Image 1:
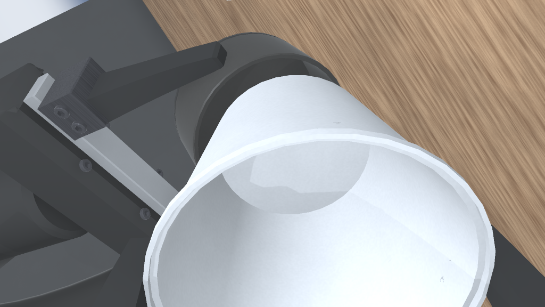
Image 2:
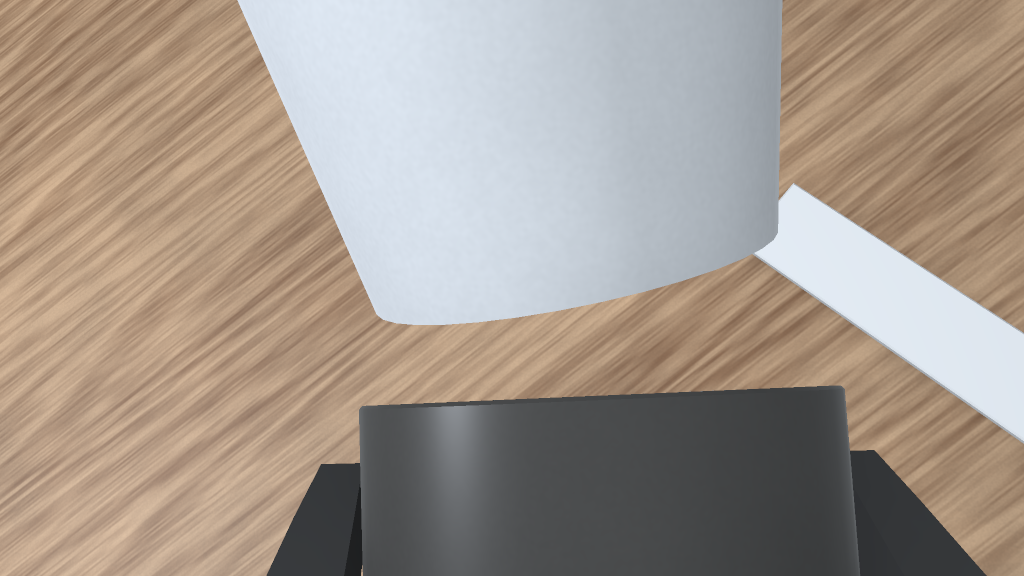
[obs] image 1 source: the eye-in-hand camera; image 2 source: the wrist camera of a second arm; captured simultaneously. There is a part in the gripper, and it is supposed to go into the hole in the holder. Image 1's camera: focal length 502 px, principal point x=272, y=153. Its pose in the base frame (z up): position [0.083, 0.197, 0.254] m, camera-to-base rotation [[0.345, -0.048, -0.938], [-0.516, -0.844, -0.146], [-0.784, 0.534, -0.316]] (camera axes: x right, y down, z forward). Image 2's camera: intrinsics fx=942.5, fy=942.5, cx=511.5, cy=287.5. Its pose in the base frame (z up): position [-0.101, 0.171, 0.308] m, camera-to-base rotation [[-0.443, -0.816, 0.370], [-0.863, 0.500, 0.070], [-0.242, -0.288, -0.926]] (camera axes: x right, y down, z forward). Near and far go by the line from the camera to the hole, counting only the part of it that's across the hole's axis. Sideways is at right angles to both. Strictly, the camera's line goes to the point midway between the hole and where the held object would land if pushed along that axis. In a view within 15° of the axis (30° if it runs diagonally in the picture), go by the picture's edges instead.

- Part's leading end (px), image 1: x=293, y=150
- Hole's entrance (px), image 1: x=274, y=135
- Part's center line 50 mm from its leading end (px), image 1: x=314, y=259
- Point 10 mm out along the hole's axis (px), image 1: x=286, y=147
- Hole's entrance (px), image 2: x=596, y=395
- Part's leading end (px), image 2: x=572, y=265
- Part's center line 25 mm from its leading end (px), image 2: x=530, y=59
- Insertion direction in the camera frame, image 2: [0.04, 0.99, -0.12]
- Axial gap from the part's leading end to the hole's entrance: 16 mm
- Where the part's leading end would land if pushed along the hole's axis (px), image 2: x=579, y=396
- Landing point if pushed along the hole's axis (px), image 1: x=273, y=129
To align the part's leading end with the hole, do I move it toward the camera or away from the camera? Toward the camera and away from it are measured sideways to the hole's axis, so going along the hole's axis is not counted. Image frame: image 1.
Away
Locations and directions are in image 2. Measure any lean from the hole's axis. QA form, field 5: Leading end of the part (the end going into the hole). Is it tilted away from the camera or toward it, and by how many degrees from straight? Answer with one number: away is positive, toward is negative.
17.7°
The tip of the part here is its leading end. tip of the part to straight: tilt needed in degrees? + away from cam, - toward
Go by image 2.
-17.7°
